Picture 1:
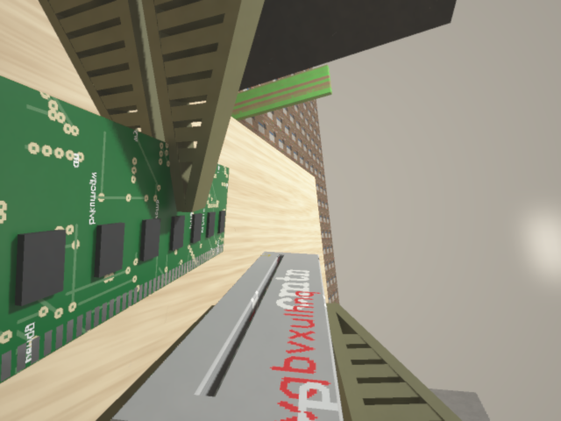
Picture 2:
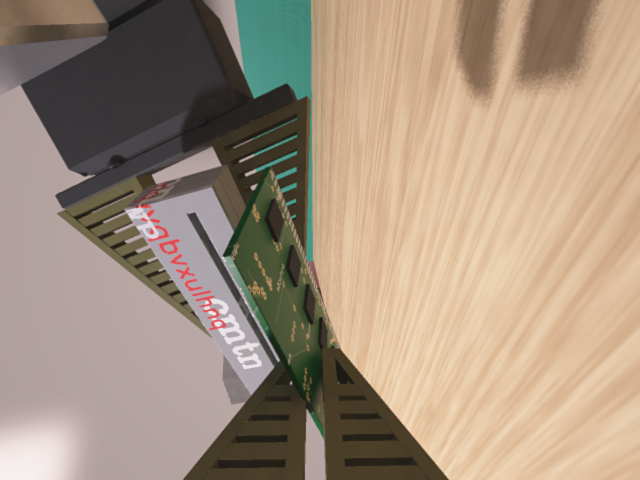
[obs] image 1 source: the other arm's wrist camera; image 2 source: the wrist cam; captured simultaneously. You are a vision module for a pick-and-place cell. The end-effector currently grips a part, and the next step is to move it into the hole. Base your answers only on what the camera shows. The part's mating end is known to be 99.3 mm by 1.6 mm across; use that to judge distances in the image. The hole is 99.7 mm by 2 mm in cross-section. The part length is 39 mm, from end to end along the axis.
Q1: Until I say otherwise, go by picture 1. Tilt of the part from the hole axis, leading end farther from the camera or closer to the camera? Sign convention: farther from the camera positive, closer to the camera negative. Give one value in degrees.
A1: 1
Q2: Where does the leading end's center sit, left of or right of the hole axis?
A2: Left
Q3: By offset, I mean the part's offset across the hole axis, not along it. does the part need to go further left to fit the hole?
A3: no
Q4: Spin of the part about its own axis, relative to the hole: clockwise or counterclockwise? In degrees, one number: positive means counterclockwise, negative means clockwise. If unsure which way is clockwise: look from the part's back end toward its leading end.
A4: 0
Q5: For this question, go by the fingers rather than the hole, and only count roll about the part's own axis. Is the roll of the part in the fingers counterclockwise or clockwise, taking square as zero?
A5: Counterclockwise
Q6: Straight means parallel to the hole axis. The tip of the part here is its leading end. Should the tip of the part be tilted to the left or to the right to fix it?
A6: The tip should be tilted to the right.
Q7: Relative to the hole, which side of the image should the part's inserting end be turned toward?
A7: Right
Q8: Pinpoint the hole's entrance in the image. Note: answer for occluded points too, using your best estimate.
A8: (264, 285)
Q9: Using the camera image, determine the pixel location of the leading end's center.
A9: (169, 282)
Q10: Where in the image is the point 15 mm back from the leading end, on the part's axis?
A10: (172, 231)
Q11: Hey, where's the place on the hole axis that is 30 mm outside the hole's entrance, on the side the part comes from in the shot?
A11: (267, 187)
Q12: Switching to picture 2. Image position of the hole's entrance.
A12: (256, 328)
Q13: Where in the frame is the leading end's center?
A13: (320, 301)
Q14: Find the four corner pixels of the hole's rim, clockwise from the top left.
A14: (192, 221), (198, 219), (298, 398), (293, 399)
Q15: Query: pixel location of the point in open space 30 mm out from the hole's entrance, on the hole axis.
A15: (239, 408)
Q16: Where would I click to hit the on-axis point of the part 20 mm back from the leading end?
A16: (317, 350)
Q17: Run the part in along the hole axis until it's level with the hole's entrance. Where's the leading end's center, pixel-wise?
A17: (320, 298)
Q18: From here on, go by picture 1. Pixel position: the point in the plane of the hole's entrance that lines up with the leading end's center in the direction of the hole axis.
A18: (169, 287)
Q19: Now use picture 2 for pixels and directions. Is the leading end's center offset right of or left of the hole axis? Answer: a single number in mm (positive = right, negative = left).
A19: 21.6
